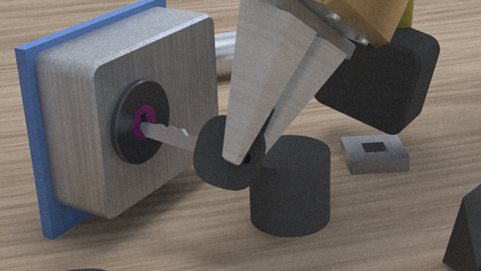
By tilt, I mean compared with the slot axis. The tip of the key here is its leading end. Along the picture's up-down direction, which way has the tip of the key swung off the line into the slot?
Upward
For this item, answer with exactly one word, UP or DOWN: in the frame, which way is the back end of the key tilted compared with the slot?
DOWN
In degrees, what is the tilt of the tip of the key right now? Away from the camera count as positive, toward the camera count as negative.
-5°
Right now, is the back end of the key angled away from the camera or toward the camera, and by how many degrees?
Away from the camera, 5 degrees
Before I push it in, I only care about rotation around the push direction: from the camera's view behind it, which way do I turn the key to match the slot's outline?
Counterclockwise
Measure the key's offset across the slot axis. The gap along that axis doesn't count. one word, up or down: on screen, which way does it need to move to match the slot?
up
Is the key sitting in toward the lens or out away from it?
in
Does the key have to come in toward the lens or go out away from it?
out
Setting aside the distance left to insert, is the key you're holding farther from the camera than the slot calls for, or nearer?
Nearer
